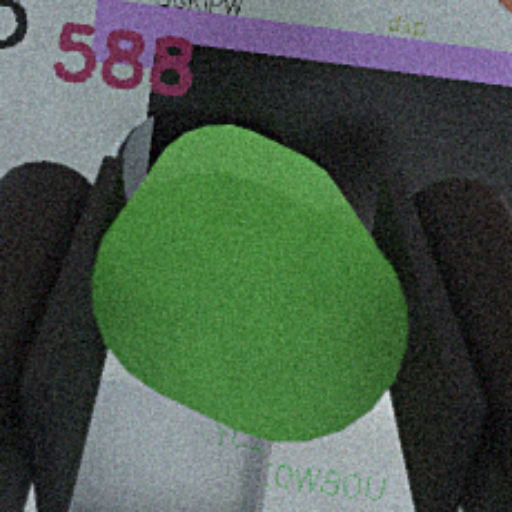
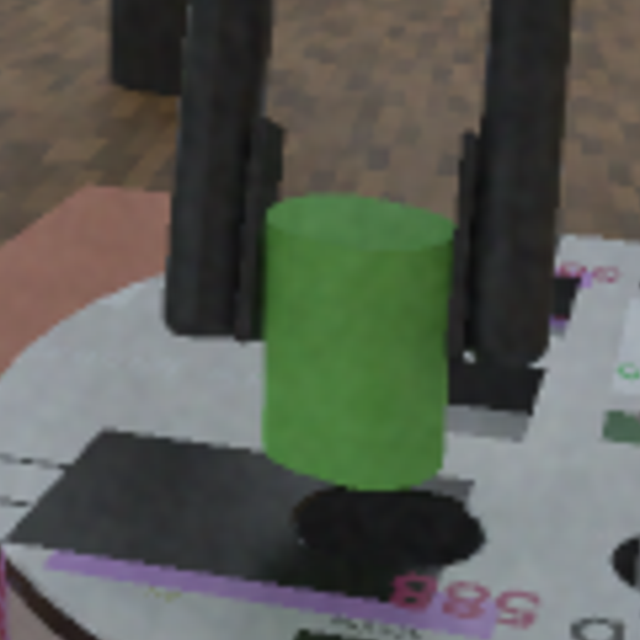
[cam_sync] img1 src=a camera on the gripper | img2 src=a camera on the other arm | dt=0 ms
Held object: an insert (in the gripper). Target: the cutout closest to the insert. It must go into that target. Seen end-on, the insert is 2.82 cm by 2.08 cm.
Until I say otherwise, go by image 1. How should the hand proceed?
Turn the insert 18.5° counterclockwise, as seen from its tail end. Move the insert 6.1 mm left and 1.6 mm up in the image. Then push it straight in.
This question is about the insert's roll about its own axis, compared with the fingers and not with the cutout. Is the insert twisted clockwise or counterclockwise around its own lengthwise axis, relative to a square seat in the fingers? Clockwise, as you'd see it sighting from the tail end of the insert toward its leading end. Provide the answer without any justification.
clockwise
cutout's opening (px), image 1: (205, 184)
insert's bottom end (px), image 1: (246, 212)
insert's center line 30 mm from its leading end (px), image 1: (248, 286)
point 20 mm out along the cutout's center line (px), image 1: (197, 215)
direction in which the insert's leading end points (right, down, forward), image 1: [0.02, -0.09, 1.00]
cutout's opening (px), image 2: (389, 524)
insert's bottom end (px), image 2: (352, 449)
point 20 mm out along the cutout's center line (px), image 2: (394, 403)
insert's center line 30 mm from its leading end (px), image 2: (358, 261)
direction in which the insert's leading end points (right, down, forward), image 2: [-0.03, 0.95, 0.32]
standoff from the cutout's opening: 11.1 mm
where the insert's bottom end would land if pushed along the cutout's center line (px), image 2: (350, 515)
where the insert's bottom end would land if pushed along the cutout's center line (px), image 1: (245, 195)
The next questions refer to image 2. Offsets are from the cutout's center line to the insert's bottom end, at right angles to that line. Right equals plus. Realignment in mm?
5.9 mm
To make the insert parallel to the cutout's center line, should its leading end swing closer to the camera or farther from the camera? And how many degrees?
farther, 0.2°
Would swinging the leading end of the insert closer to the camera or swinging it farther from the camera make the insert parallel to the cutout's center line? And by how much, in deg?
farther, 0.2°
